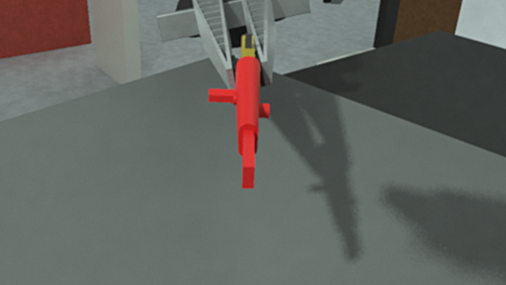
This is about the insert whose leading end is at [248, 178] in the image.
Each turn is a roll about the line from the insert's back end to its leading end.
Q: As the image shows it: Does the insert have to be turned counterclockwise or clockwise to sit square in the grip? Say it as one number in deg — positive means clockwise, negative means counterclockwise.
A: -13

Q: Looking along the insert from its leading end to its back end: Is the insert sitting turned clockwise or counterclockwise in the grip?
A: Clockwise

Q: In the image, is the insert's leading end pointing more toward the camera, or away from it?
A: Toward
